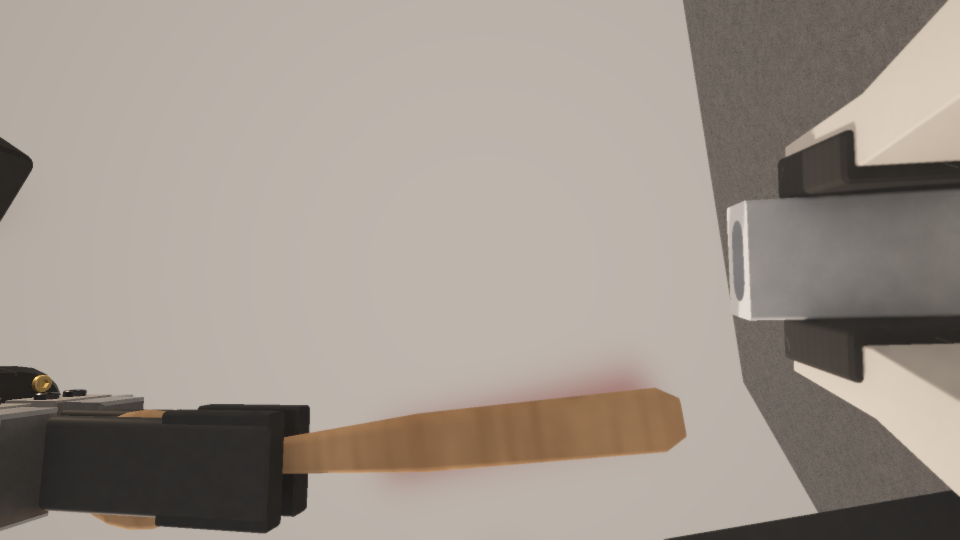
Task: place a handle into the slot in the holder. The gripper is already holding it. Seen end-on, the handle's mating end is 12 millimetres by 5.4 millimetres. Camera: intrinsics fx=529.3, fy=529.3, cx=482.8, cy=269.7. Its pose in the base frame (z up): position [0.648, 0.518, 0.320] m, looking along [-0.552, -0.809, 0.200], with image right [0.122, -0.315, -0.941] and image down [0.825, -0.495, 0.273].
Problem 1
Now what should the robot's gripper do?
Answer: Tilt the handle's tail end 7 degrees up in the image and 2 degrees closer to the camera, pivoting on its leading end. Roll it 8 degrees clockwise, as seen from its tail end. Move the handle 27.2 mm up in the image and 16.0 mm closer to the camera. Then slide it straight in.
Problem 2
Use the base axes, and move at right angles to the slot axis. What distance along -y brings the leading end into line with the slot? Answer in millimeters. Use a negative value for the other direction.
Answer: -24.9
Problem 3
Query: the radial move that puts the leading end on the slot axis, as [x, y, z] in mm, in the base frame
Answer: [-18.0, 24.9, -7.0]
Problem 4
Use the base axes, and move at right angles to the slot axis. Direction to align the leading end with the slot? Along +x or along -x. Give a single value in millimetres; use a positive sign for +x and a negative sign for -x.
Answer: -18.0
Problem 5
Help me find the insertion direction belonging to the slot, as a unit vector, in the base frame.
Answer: [0.20, -0.13, -0.97]
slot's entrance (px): [738, 260]
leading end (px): [682, 417]
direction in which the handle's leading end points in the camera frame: [0.96, -0.16, -0.22]
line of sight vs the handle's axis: 85 degrees
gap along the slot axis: 7.8 mm
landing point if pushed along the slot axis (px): [727, 418]
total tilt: 7 degrees
